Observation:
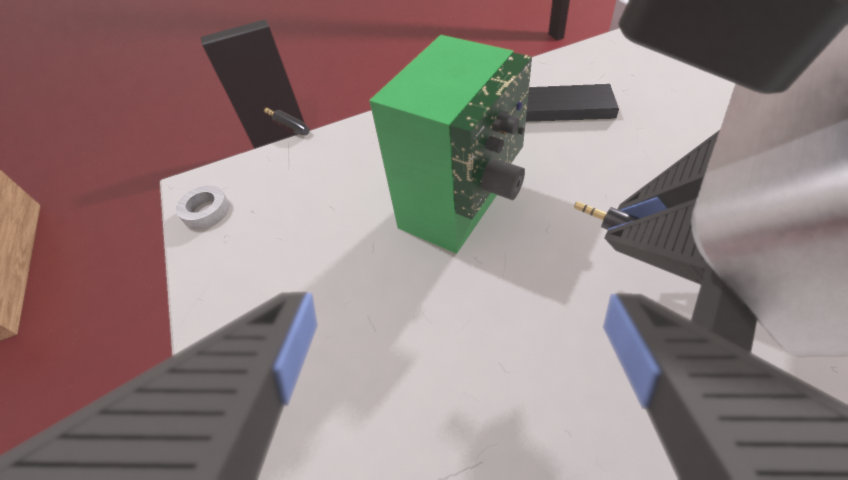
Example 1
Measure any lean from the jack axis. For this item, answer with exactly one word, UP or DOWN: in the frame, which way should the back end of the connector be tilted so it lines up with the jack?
UP
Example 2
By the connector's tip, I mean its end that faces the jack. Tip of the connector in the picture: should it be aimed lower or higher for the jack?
lower
